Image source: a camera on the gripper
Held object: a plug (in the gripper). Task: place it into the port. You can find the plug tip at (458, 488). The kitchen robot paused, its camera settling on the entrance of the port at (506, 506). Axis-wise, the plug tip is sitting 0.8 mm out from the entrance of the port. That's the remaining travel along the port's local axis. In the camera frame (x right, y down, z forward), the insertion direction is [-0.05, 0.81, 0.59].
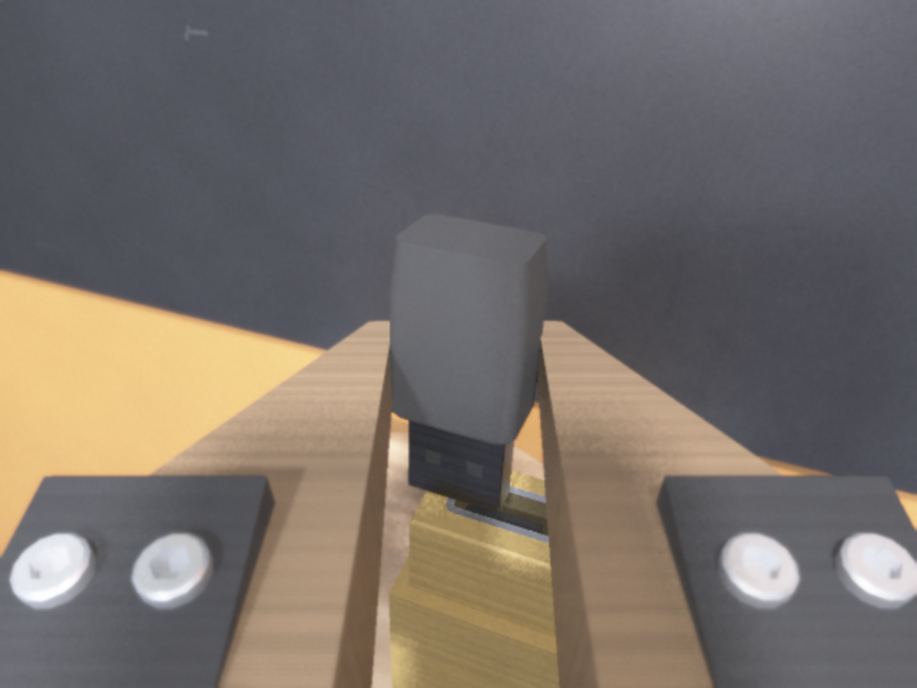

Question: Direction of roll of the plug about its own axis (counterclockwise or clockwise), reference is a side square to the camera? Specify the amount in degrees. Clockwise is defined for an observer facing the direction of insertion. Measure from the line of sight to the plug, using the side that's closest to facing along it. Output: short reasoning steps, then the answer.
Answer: Across its leading end, its midline runs from (414, 475) to (504, 502)
Square to the camera, that would run from (410, 486) to (506, 491)
So it's rolled about 20° clockwise
Final answer: clockwise, 20°

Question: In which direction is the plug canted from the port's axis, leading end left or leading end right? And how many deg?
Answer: 0°

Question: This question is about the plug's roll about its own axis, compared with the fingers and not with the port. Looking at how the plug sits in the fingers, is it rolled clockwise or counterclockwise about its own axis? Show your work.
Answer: Across its leading end, its midline runs from (414, 475) to (504, 502)
Square in the fingers, that would run from (410, 487) to (506, 490)
So it's rolled about 21° clockwise
Final answer: clockwise

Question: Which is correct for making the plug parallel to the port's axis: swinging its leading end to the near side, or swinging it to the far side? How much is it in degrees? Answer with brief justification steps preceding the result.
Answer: Leading end at (458, 488)
30 mm back along its center line: (470, 266)
If it were straight, that would be at (470, 281)
The difference has a component of 16.4 px to the far side
At about 5.08 px/mm, that's 16.4 / 5.08 = 3.2 mm
Its tail end leans asin(3.2 / 30) = 6° that way, so its leading end points to the near side
Final answer: far side, 6°

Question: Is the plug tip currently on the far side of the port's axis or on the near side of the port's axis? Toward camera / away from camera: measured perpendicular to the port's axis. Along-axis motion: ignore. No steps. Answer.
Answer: far side

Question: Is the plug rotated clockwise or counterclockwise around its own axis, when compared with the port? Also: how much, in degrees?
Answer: clockwise, 1°

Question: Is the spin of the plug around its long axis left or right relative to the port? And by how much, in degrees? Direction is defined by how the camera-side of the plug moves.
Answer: left, 1°
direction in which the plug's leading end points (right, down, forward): [-0.05, 0.86, 0.50]
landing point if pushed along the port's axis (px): (458, 493)
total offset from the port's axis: 6.3 mm
